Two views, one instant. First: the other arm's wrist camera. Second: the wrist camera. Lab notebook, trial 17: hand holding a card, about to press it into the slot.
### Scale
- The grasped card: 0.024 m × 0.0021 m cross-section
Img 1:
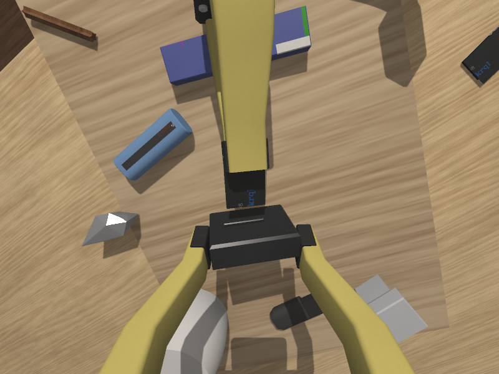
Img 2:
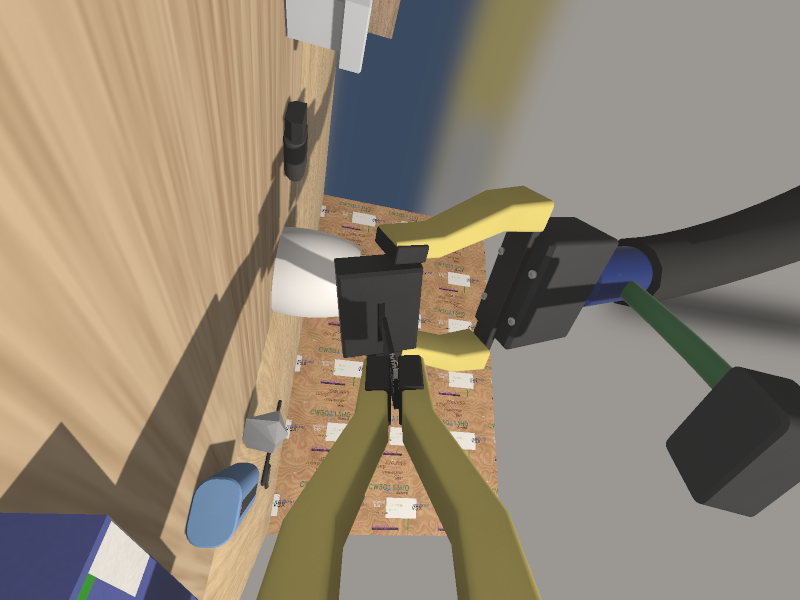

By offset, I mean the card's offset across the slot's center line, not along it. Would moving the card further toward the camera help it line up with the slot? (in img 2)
No
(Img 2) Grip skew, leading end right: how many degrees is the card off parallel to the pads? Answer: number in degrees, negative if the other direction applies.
-9
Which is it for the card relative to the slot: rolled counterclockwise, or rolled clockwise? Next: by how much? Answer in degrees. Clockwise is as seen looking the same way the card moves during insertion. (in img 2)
Counterclockwise, 2°
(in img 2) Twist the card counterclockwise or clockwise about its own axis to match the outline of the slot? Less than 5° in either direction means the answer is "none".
none
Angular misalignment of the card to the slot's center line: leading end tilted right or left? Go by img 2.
Right
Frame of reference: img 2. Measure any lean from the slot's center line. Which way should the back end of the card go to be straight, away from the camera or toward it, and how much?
Away from the camera, 2 degrees.
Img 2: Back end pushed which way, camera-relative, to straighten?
Away from the camera.
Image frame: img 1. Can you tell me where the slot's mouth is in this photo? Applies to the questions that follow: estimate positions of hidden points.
(244,222)
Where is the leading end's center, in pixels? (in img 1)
(246,206)
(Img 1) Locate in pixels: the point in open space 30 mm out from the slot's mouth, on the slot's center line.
(240,178)
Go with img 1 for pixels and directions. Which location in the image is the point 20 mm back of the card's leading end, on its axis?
(244,175)
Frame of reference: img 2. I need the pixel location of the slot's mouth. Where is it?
(380,323)
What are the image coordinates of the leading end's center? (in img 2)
(384,337)
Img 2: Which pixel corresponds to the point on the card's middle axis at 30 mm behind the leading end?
(395,386)
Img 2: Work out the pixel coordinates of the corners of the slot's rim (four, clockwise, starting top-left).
(377,304), (383,303), (383,341), (377,342)
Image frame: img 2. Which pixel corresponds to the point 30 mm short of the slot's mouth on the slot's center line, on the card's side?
(393,369)
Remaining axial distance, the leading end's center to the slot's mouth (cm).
1.1 cm
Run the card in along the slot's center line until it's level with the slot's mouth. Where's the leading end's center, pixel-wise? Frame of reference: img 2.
(380,321)
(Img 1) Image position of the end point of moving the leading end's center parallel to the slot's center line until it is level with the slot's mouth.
(247,222)
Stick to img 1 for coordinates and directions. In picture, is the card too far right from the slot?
Yes
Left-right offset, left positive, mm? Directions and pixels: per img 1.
-2 mm
